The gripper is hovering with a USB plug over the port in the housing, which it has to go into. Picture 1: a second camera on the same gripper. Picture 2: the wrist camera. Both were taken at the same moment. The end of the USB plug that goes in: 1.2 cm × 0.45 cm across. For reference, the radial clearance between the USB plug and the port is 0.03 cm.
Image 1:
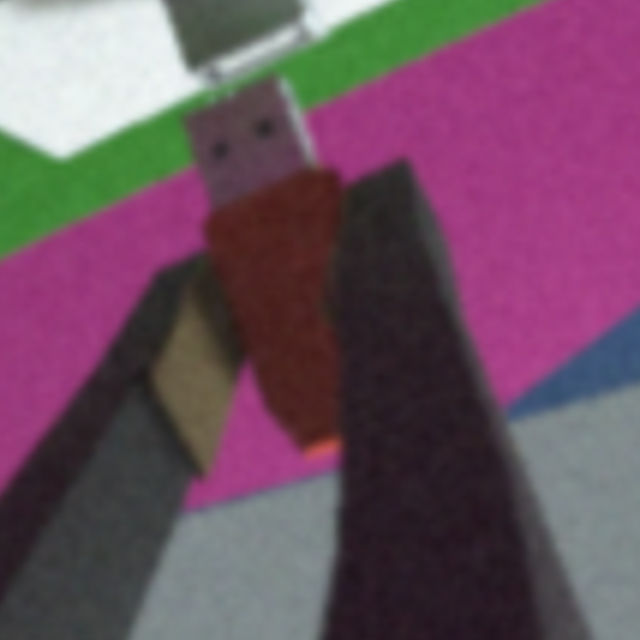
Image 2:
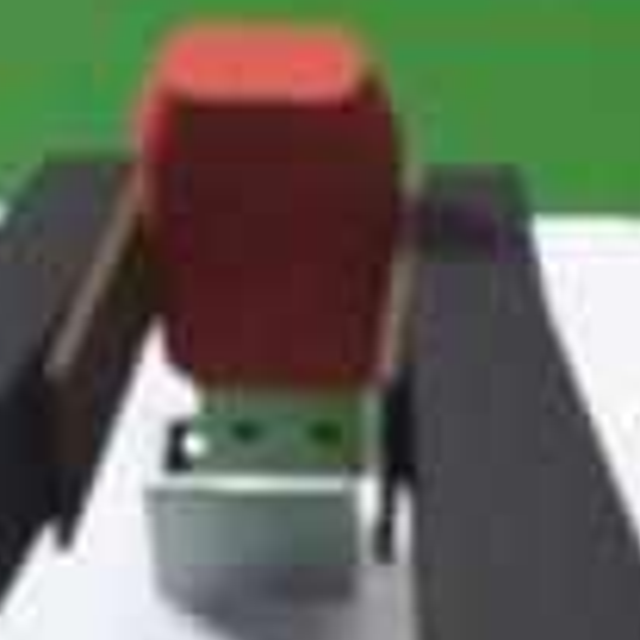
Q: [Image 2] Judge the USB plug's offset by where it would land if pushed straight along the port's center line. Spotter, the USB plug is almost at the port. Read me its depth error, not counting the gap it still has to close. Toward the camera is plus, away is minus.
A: +4.3 mm

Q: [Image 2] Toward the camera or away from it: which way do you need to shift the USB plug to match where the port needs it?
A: Away

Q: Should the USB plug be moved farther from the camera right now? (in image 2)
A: Yes

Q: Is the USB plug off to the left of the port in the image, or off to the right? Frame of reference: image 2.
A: It's off to the right.
